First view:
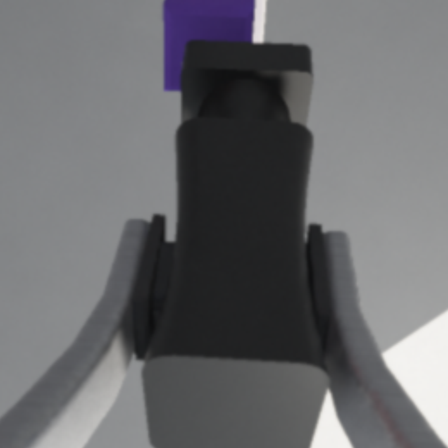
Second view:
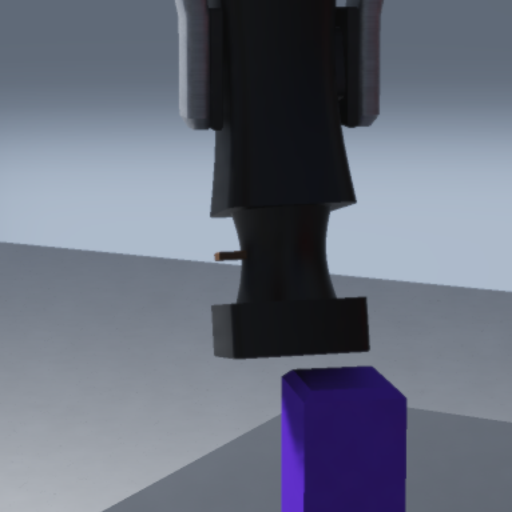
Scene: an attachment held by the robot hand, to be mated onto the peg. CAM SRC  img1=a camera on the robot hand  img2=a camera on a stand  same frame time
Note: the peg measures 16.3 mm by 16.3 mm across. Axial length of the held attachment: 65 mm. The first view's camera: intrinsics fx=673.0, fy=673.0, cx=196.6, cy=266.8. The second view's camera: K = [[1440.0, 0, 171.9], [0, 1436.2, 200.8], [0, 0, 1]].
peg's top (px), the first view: [207, 53]
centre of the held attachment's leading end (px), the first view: [244, 94]
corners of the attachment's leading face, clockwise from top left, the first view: [184, 38], [312, 43], [297, 144], [185, 139]
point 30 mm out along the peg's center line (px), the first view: [192, 125]
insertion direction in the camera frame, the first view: [0.08, -0.60, 0.80]
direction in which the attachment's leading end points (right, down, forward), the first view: [0.07, -0.76, 0.65]
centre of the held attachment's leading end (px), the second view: [289, 354]
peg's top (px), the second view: [342, 377]
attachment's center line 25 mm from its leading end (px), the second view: [280, 201]
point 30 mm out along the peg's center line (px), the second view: [343, 191]
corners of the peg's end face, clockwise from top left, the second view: [292, 369], [371, 365], [395, 386], [311, 390]
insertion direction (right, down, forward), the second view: [0.01, 0.99, 0.14]
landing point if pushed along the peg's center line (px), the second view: [289, 369]
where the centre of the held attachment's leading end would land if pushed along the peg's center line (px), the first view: [245, 89]
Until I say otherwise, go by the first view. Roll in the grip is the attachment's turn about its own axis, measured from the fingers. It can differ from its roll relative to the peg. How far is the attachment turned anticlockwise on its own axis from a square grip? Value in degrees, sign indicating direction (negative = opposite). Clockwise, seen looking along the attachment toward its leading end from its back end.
0
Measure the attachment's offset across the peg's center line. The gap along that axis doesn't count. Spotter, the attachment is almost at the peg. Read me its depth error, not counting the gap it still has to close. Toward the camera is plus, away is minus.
-5.8 mm
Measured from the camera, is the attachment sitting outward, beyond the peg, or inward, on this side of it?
Outward
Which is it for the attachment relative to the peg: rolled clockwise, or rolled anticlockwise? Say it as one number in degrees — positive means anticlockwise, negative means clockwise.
0
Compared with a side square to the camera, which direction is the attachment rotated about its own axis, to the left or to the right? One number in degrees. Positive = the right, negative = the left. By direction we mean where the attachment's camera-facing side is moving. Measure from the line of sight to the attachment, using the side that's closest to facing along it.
1
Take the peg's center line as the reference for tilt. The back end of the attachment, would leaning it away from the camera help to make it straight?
No
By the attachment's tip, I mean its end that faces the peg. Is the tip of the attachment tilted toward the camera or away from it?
toward
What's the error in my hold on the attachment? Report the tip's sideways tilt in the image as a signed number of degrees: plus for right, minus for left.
-2°
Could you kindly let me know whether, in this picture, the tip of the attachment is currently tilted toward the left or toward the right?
The tip is tilted toward the left.
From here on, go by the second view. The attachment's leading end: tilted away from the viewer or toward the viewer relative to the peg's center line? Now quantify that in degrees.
toward, 12 degrees
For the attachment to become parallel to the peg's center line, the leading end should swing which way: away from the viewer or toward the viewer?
away
